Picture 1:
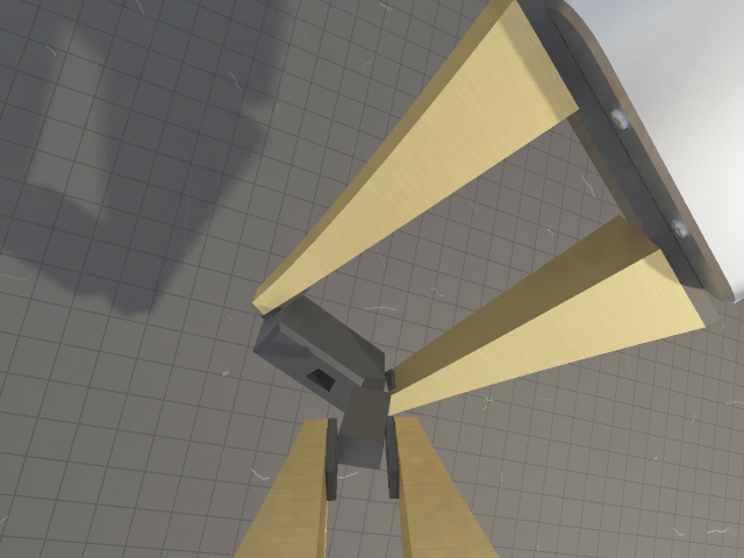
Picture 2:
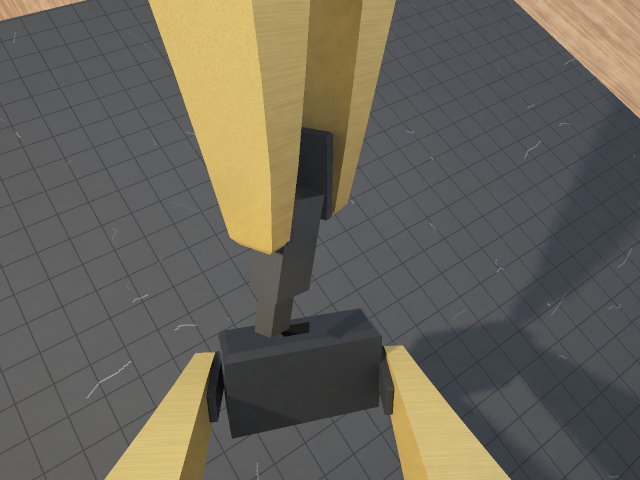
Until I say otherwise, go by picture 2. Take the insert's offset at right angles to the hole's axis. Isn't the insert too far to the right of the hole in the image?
No

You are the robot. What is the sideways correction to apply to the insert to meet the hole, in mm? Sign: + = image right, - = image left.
+5 mm

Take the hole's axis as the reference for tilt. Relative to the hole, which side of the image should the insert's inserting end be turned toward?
Right

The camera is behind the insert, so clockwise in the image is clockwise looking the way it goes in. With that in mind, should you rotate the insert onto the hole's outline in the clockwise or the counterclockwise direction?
Rotate it in the clockwise direction.

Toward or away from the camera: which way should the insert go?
Away from the camera
